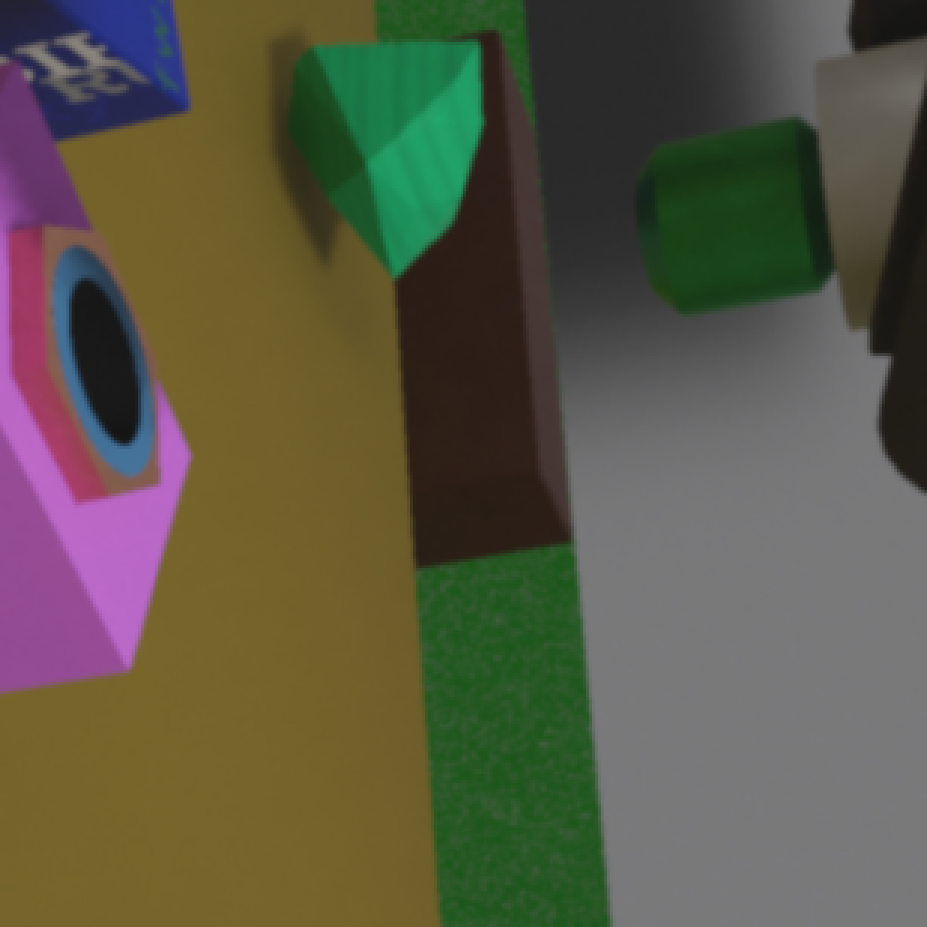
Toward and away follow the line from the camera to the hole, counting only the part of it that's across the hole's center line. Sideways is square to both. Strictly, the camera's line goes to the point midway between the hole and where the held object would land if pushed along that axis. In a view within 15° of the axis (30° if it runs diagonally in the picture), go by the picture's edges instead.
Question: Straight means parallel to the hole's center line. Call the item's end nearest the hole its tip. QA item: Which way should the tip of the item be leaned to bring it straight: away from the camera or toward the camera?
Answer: The tip should be leaned 5° toward the camera.

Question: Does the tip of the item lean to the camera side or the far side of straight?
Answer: It leans to the far side, by 5°.

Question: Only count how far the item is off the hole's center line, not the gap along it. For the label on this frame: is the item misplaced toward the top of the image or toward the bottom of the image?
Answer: Top

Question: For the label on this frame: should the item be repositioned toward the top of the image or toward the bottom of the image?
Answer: Bottom

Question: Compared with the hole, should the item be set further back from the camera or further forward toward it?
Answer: Further back

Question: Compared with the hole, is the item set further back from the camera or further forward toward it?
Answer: Further forward

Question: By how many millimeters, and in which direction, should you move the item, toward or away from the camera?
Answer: 1 mm away from the camera
